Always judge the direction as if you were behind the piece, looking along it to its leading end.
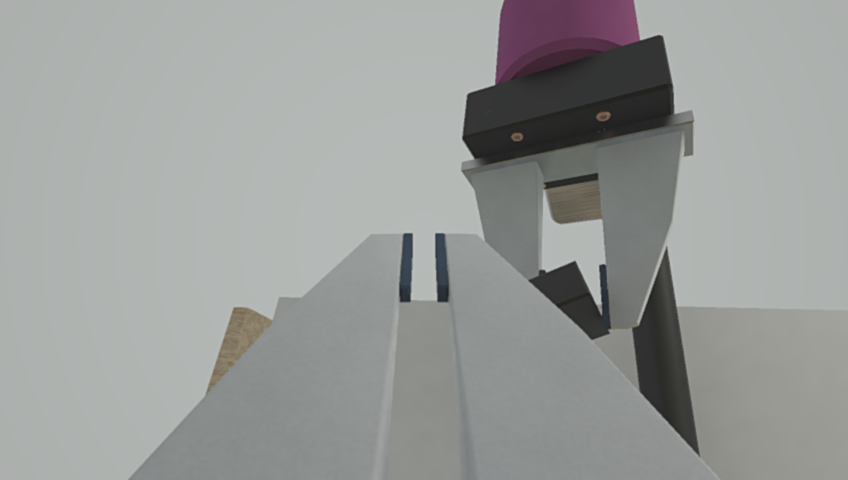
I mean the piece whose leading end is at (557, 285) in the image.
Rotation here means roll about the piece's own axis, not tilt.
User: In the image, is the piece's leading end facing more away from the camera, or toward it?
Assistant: toward
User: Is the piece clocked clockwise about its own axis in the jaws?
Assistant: yes
